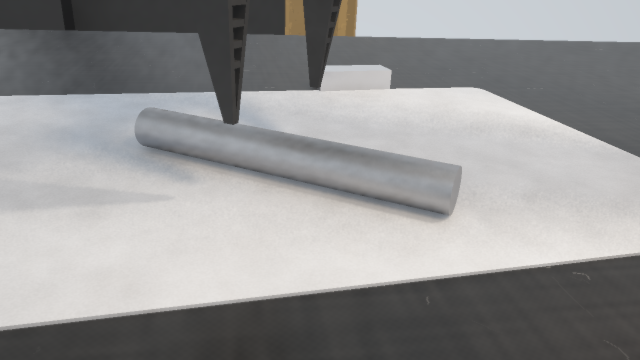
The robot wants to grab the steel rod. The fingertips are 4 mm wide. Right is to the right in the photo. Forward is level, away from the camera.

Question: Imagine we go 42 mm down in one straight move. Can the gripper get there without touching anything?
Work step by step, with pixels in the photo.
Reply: Path of the gripper's tip: (279, 102) to (278, 191)
Height above the table: 33 mm to -9 mm
After 33 mm, a finger hits the table at (307, 150).
Answer: No.
